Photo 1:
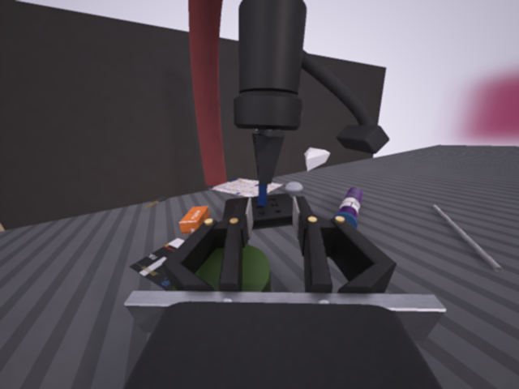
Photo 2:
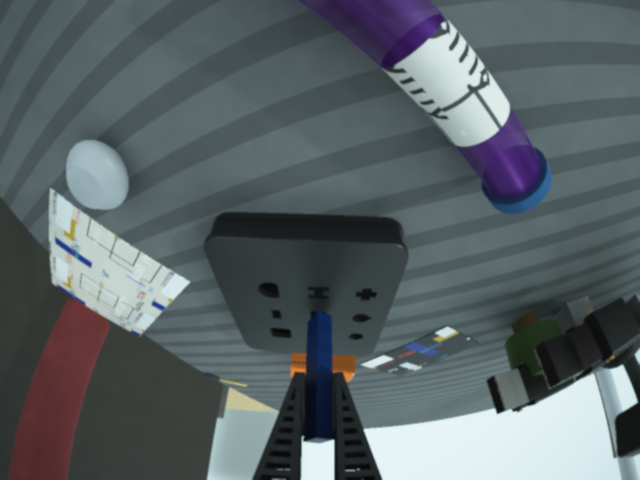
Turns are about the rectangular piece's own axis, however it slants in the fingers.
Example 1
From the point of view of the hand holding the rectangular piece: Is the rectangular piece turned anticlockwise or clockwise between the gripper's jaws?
clockwise
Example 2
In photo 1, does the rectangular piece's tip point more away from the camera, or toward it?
away
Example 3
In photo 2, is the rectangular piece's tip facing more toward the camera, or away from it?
away
